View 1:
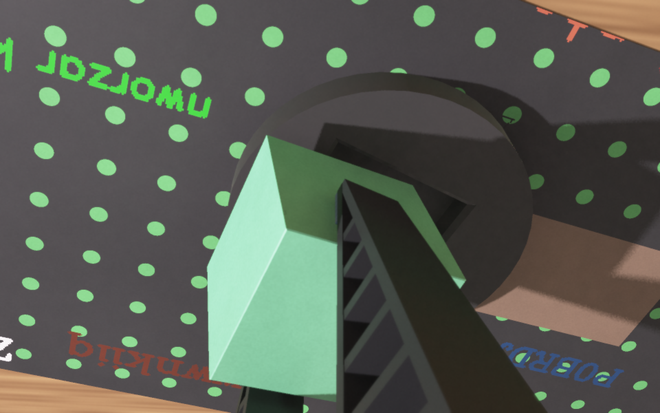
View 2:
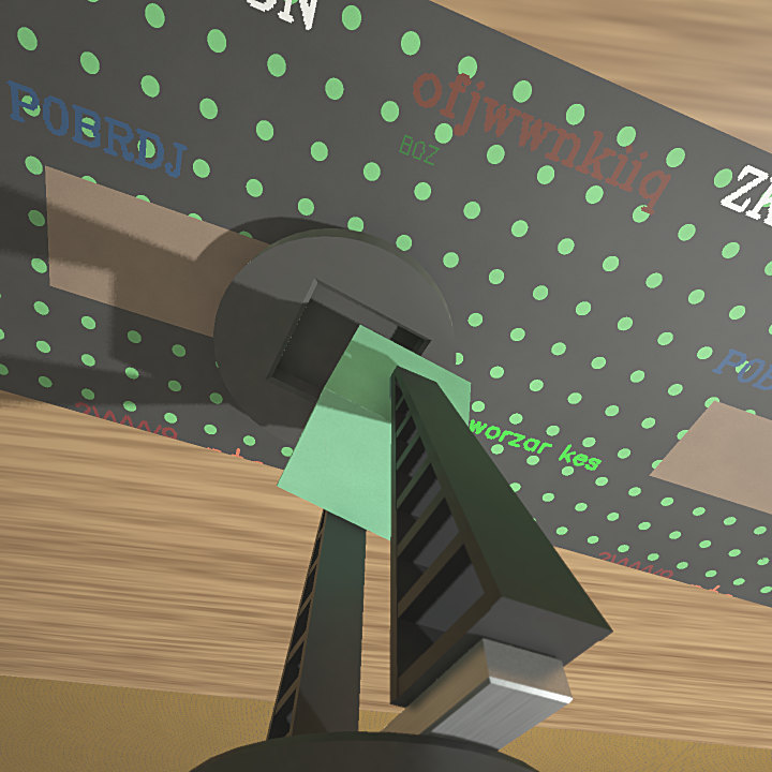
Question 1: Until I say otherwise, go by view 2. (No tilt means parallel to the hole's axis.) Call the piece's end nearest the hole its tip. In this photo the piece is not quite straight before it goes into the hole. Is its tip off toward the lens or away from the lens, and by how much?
Toward the lens, 2°
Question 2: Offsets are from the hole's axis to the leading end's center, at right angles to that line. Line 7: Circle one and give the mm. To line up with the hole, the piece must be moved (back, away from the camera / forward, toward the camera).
Forward, toward the camera, 9.1 mm
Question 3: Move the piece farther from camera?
No
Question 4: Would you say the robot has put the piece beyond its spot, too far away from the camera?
Yes
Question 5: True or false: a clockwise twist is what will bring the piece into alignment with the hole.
True
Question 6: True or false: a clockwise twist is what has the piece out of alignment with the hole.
False
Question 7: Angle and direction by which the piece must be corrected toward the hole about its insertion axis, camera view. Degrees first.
3° clockwise
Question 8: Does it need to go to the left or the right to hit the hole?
left
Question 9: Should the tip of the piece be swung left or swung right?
It should be swung left.
